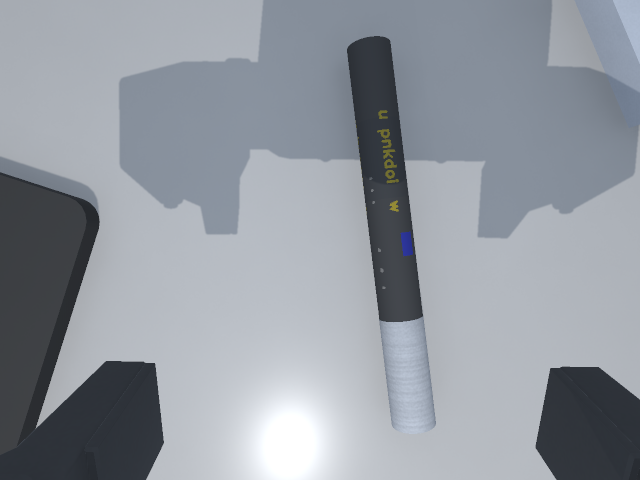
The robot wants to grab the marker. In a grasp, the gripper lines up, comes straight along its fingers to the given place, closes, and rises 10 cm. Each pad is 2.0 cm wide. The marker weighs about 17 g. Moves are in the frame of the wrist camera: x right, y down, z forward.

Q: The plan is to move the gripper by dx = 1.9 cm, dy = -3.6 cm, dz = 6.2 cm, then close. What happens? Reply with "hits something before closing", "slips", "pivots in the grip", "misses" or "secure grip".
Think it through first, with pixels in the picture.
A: Open fingertips: (277, 237) and (502, 240)
Their height above the table: 1.0 cm
Way in: clear.
The fingers overlap it by 0.8 cm from their tips.
Width at the pads: 1.6 cm
Once gripped, the pads press on it about 15° from head-on.
Weight: about 17 g
Center of mass: (391, 237)
The pads can hold that.
Answer: secure grip

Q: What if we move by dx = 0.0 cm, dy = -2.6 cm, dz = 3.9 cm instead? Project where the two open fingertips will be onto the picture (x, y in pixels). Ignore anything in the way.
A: (209, 269) and (473, 272)

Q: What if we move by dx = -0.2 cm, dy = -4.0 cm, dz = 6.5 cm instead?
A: (222, 226) and (443, 229)

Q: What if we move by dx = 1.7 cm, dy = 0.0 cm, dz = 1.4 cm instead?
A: (249, 381) and (580, 385)

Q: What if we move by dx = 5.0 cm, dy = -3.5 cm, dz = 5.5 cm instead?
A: (365, 241) and (601, 244)

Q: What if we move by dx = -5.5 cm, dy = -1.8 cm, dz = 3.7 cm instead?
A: (24, 298) and (294, 301)
